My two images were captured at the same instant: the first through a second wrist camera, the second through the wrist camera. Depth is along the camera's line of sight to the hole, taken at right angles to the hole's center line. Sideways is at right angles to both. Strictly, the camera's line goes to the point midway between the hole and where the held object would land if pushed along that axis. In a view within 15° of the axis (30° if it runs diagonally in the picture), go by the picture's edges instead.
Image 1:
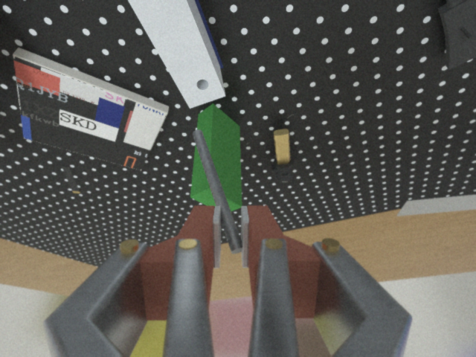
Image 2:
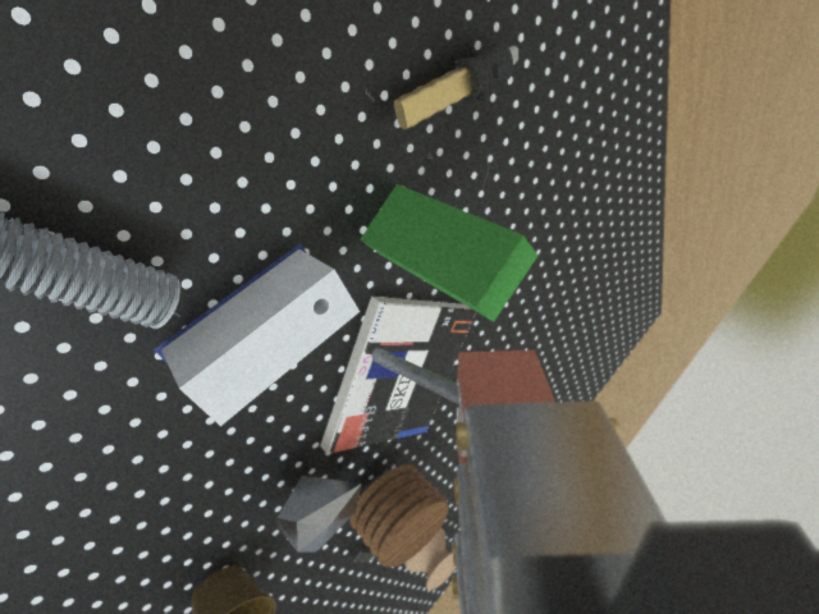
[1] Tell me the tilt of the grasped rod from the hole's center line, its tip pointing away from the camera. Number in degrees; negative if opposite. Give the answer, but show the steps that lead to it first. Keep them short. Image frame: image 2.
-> Tip at (377, 355)
30 mm back along its center line: (432, 381)
If it were straight, that would be at (434, 397)
The difference has a component of 9.1 px nearer to the camera
At about 2.23 px/mm, that's 9.1 / 2.23 = 4.1 mm
Its back end leans asin(4.1 / 30) = 8° that way, so its tip points further from the camera
Answer: +8

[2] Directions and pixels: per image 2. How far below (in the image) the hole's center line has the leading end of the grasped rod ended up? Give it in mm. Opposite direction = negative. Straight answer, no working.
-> +1.9

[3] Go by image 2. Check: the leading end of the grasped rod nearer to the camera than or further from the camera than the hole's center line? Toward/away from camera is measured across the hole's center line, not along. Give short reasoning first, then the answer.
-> Image 2: tip at (377, 355), hole at (321, 306)
Image 1: tip at (197, 133), hole at (202, 84)
Let g be the gap along the axis, d the offset away from image 2's camera, and s the offset downward in image 2
s ≈ 1.9 mm
In image 2 it looks 24.9 mm out along the axis: 0.55 g + 0.83 d - 0.01 s = 24.9
In image 1 it looks -5.1 mm across the axis (right is positive): -0.84 d - 0.55 s = -5.1
Solving: g = 38.0 mm, d = 4.8 mm
Answer: Further

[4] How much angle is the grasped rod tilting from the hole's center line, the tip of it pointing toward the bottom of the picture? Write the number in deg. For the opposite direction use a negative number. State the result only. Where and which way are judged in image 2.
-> +7
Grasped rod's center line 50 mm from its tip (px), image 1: (228, 223)
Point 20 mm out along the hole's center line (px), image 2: (346, 325)
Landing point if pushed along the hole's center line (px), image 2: (326, 316)
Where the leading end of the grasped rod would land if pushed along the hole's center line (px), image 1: (193, 87)
